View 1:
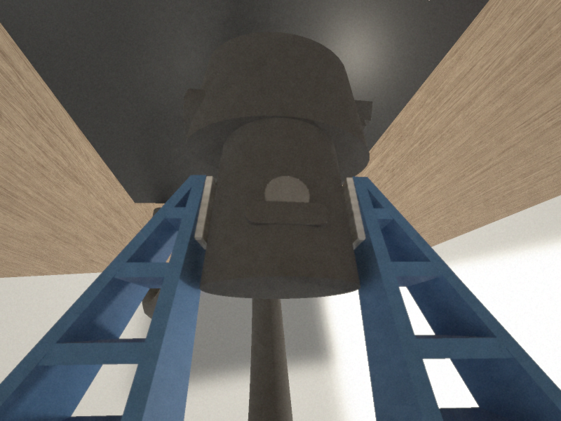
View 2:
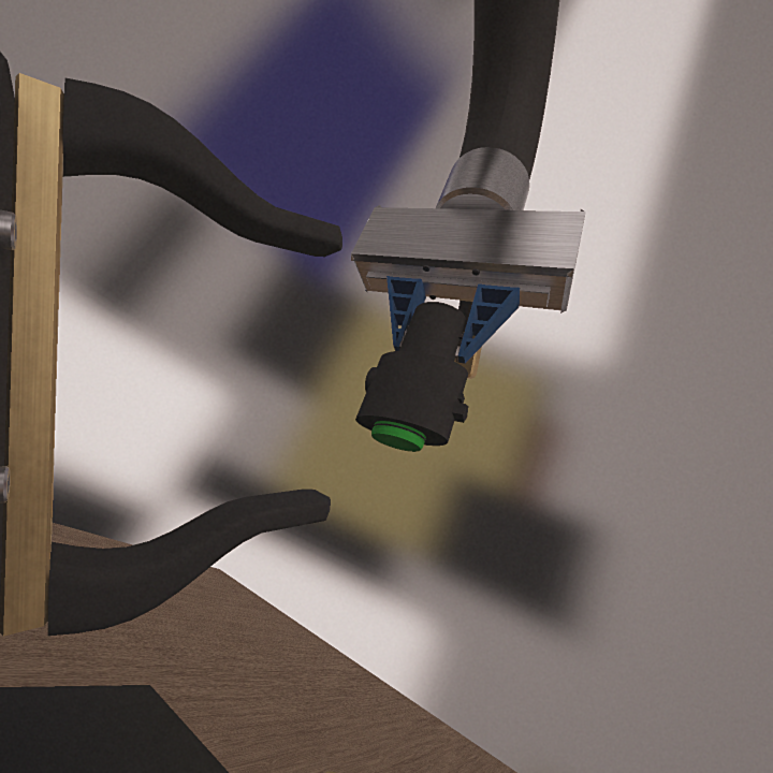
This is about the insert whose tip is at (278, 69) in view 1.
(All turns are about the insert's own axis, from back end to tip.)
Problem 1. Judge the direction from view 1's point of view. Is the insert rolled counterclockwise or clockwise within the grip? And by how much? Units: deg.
clockwise, 4°
